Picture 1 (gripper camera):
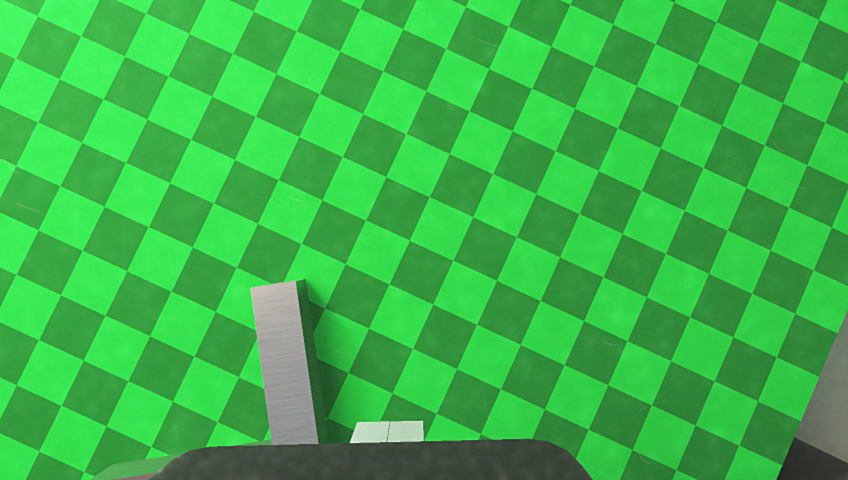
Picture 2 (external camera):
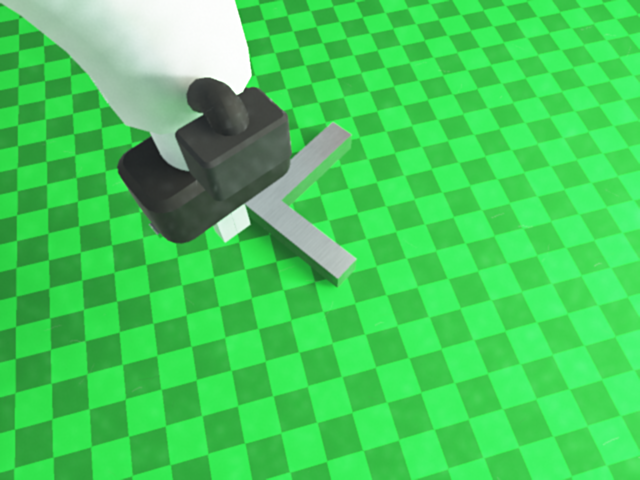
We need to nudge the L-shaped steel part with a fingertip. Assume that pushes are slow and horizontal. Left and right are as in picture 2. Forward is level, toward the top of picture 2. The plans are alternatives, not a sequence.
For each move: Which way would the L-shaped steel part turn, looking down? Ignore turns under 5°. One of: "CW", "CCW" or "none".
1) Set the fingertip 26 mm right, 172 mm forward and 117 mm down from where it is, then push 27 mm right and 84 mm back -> CW
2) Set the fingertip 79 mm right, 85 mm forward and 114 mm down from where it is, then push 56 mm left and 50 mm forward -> CCW
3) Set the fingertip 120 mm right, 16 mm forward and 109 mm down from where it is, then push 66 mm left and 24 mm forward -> CW
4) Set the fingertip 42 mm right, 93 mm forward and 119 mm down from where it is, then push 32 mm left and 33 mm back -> none
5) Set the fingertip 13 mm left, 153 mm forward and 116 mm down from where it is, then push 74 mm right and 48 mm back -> CW
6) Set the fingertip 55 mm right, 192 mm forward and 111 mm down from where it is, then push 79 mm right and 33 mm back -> CW
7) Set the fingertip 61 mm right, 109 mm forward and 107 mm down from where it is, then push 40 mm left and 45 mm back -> none
